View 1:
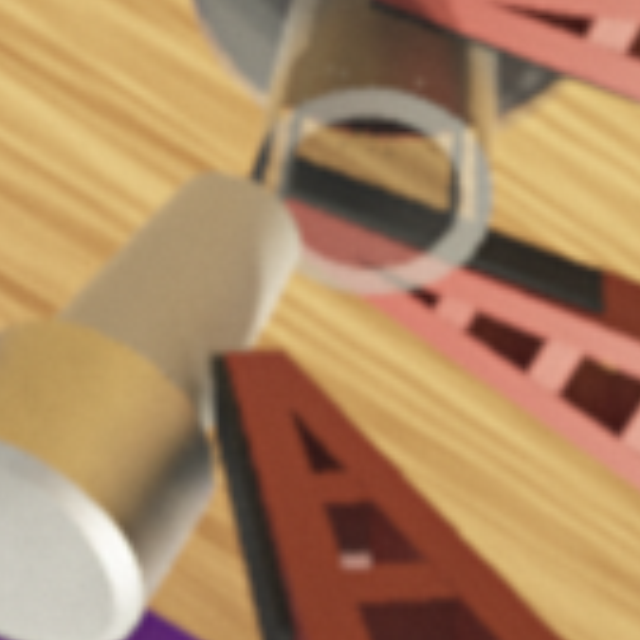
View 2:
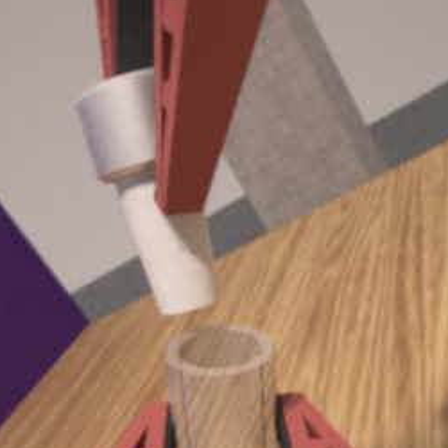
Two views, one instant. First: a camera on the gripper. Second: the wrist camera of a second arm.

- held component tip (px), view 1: (233, 230)
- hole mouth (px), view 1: (368, 195)
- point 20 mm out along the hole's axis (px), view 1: (347, 348)
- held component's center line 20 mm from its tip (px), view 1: (114, 395)
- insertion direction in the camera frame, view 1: [0.29, -0.53, 0.80]
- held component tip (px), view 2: (190, 304)
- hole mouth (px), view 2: (219, 348)
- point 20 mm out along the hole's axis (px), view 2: (210, 226)
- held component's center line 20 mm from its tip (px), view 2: (158, 186)
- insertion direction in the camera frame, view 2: [0.08, 0.87, 0.49]
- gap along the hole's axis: 4.3 mm
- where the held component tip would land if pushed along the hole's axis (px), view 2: (192, 327)
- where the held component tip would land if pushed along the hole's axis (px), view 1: (240, 201)
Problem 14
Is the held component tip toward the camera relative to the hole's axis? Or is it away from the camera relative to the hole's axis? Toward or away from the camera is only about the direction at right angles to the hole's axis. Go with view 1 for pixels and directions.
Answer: away
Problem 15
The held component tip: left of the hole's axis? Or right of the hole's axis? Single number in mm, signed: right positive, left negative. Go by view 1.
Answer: -9.3
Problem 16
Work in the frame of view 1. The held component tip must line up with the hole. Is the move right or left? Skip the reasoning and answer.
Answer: right
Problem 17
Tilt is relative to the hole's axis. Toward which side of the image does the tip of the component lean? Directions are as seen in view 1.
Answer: Right
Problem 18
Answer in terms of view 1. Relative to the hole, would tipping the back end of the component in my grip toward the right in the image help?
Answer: Yes
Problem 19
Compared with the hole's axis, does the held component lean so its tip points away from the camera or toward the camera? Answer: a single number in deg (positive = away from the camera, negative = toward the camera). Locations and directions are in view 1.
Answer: -7.7
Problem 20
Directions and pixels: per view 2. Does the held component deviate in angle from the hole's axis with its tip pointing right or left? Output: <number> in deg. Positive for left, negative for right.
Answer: -10.1
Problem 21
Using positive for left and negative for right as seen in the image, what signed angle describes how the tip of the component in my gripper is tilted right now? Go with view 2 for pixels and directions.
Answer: -10.1°
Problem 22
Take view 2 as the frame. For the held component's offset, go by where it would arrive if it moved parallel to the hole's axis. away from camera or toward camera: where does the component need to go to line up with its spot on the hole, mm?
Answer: toward camera, 8.6 mm
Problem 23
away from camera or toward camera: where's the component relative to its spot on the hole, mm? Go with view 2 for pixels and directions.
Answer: away from camera, 8.6 mm
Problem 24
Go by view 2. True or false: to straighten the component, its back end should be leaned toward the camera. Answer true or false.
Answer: true
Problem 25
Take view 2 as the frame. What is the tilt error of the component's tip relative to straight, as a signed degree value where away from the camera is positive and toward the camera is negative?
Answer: -13.5°
